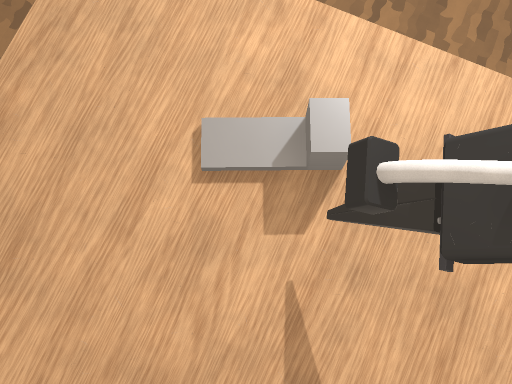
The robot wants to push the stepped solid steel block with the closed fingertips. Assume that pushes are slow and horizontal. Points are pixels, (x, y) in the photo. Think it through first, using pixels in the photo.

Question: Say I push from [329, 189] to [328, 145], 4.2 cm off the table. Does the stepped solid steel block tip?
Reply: Center of mass: [298, 138]
The push is 4.2 cm up, and the edge of the base is 2.9 cm past the center of mass.
Tipping takes table friction over about 0.7, and most tables have less.
Answer: No.
